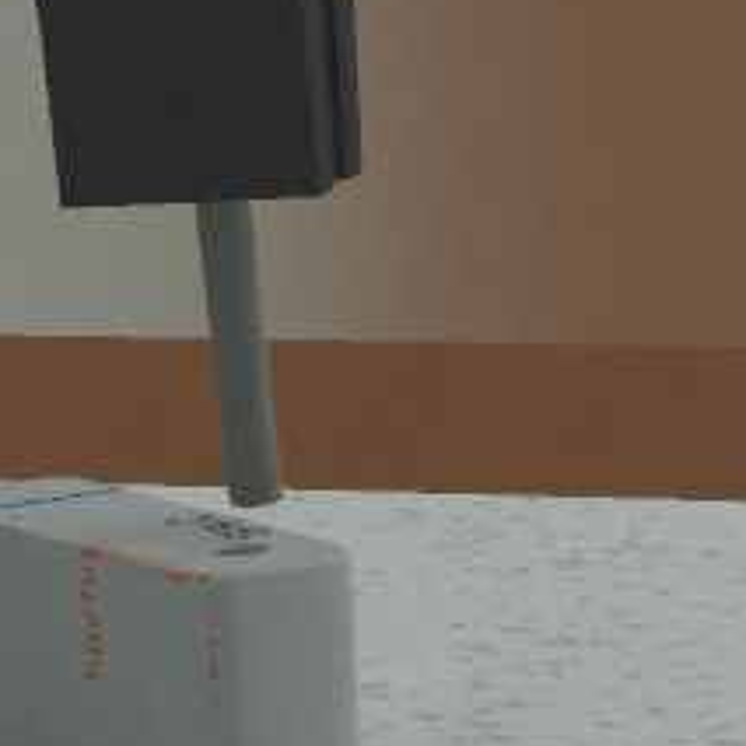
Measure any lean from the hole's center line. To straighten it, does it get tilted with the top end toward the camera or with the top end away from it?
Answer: Top away

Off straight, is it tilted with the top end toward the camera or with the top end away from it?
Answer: Top toward

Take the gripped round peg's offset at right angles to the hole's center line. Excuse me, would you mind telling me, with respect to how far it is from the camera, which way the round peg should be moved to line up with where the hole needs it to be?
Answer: Nearer the camera

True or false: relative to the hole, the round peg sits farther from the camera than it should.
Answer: True

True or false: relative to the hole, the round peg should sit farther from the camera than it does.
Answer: False

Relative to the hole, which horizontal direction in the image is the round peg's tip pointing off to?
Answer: Right

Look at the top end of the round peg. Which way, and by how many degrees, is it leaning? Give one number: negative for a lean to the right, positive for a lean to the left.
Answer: +4°

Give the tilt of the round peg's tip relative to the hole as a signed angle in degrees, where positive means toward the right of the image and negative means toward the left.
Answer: +4°

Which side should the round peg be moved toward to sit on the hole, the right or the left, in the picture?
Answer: left
